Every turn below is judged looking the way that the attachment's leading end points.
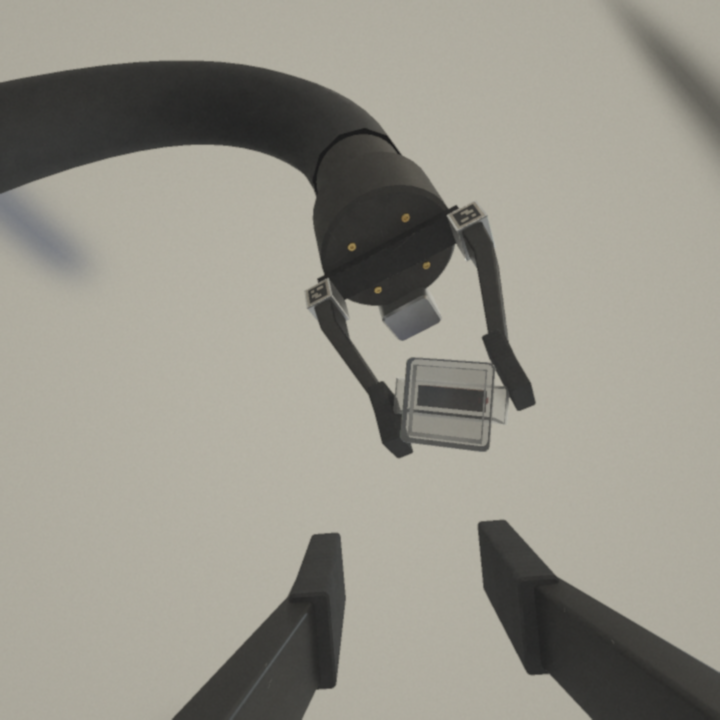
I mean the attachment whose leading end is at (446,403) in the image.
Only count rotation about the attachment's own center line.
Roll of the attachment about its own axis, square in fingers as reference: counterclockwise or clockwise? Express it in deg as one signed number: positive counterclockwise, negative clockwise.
28
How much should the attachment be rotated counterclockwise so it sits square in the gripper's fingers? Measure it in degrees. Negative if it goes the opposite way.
-28
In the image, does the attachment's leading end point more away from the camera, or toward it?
Toward
